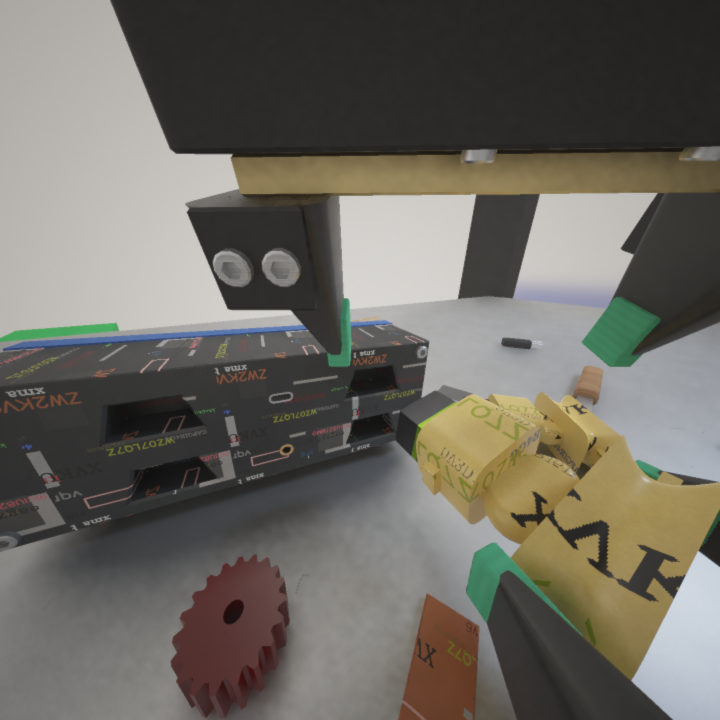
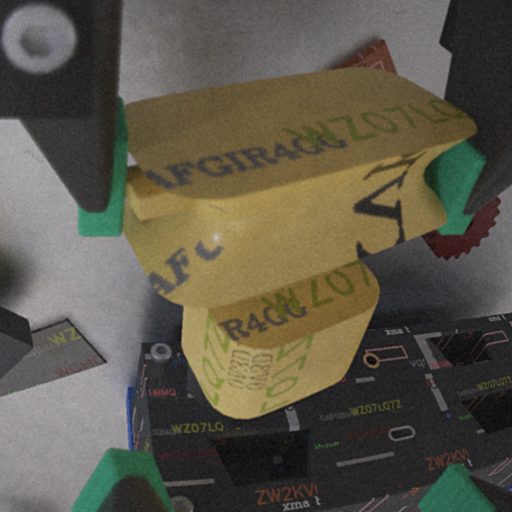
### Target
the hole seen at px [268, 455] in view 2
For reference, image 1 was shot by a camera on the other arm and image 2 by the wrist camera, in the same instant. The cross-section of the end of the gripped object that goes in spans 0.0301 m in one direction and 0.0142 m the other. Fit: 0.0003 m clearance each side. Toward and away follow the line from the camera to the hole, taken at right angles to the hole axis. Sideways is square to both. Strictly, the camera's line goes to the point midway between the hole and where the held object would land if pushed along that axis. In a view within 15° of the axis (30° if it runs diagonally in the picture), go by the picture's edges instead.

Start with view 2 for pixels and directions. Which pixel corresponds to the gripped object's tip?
(253, 395)
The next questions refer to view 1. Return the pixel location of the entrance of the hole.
(374, 381)
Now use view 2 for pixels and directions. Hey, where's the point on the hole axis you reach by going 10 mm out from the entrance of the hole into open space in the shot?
(279, 438)
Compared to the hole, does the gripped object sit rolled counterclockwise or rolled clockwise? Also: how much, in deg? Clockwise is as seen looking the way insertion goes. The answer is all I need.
Counterclockwise, 14°
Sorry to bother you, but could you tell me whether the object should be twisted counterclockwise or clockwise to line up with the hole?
Clockwise
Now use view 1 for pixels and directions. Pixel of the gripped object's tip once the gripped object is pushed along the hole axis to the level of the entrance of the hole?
(391, 387)
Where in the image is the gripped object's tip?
(418, 411)
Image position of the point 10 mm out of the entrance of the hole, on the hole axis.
(383, 390)
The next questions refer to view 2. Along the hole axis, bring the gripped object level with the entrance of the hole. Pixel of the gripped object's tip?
(229, 443)
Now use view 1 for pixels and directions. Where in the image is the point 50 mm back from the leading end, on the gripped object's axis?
(541, 501)
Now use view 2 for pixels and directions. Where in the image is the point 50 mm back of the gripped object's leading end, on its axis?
(293, 232)
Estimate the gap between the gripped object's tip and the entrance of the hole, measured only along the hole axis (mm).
24.9 mm
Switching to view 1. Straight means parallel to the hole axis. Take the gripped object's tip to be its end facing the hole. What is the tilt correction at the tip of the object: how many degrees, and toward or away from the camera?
4° away from the camera
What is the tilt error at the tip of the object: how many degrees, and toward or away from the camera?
4° toward the camera
